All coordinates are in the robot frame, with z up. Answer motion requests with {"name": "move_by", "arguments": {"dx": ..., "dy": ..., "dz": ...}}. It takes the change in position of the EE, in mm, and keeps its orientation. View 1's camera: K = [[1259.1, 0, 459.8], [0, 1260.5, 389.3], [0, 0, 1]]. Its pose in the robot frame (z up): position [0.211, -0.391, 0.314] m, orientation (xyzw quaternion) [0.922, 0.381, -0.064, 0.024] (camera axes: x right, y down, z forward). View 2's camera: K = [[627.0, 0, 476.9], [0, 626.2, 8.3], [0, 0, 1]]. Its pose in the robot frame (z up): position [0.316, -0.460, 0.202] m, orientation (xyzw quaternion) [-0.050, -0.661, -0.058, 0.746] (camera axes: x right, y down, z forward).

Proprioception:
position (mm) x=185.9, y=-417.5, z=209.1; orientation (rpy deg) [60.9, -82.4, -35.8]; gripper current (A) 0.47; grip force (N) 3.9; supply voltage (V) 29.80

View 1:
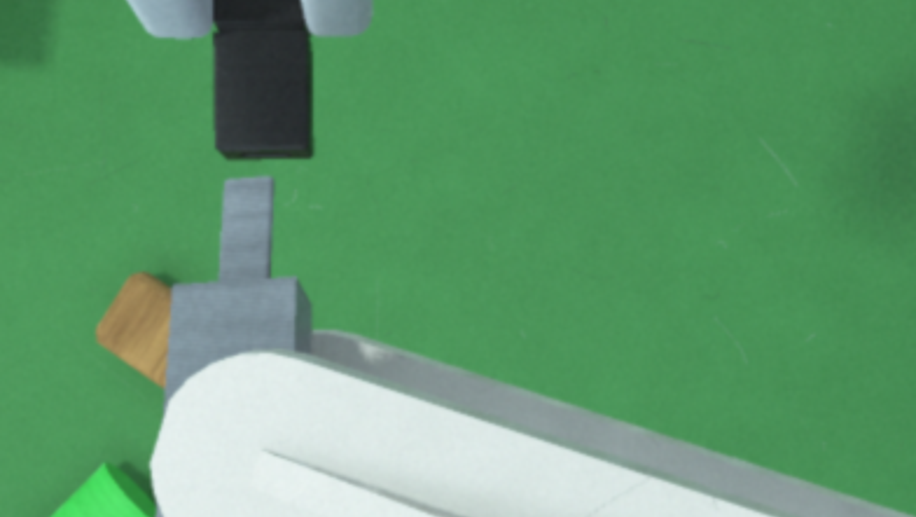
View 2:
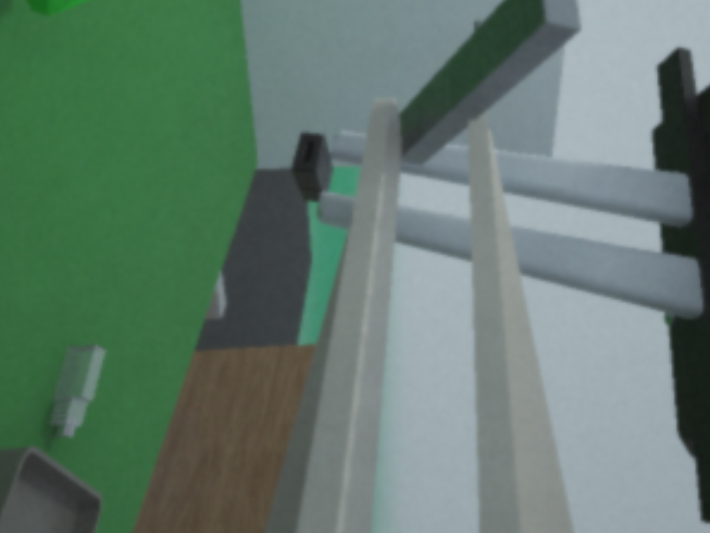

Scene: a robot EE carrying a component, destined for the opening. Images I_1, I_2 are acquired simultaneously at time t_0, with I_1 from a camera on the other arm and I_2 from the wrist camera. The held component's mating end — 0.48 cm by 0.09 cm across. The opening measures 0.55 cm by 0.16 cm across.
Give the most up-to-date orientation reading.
[60.9, -82.4, -35.8]
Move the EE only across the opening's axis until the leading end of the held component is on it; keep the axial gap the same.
{"name": "move_by", "arguments": {"dx": -3.3, "dy": -3.2, "dz": -20.9}}
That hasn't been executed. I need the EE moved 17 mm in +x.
{"name": "move_by", "arguments": {"dx": 17.0, "dy": 0.0, "dz": 0.0}}
